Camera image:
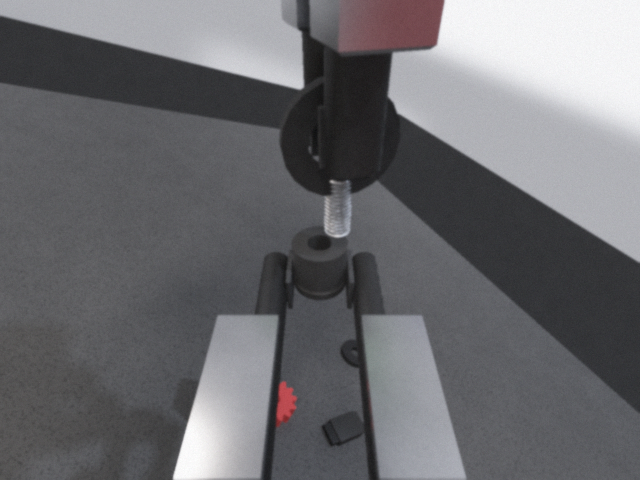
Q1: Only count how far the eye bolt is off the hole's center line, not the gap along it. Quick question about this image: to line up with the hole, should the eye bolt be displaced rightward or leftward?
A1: It should be displaced leftward.

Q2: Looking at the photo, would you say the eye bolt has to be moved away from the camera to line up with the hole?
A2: Yes
